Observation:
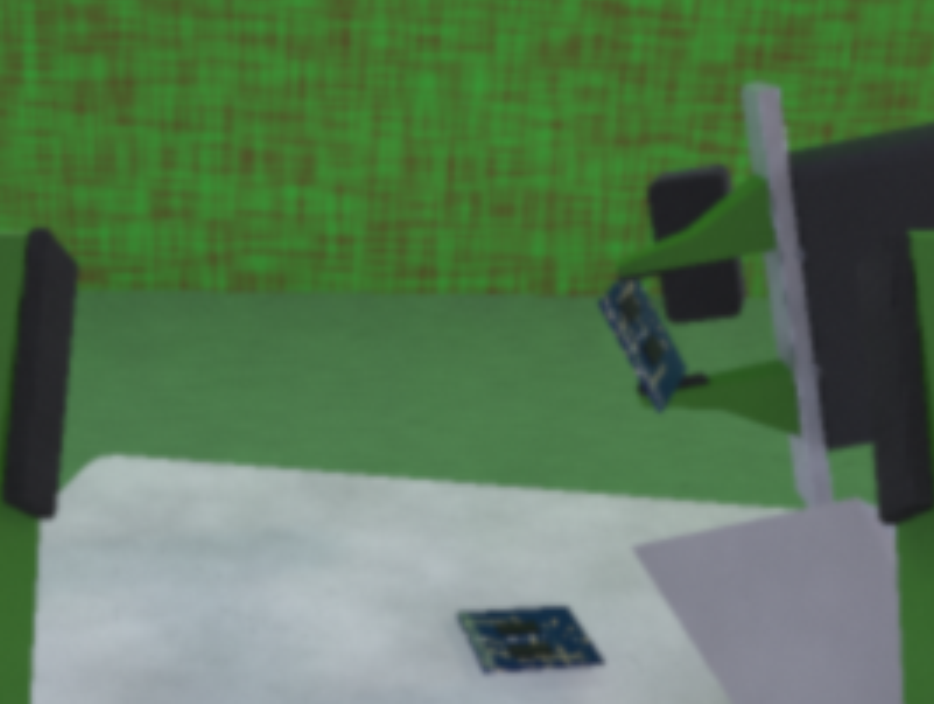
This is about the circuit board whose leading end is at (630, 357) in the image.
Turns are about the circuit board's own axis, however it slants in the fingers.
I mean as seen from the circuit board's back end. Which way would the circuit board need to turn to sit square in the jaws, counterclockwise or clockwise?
counterclockwise
